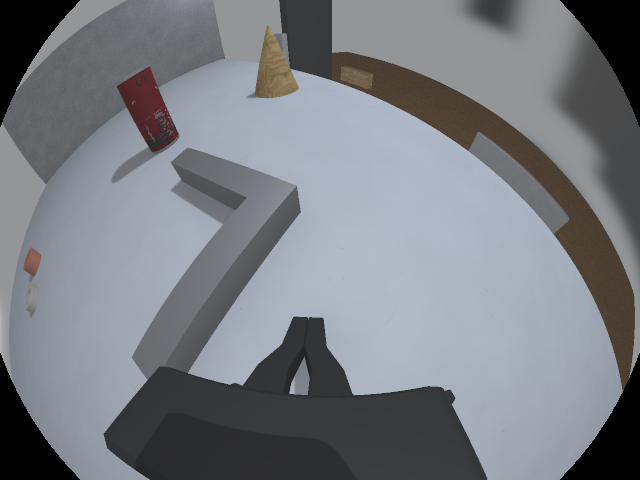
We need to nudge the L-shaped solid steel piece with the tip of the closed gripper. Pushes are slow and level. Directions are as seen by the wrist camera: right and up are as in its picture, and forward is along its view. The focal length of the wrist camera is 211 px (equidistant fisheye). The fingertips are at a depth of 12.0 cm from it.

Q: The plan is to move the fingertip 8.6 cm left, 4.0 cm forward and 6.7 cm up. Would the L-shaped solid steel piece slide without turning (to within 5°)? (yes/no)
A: yes
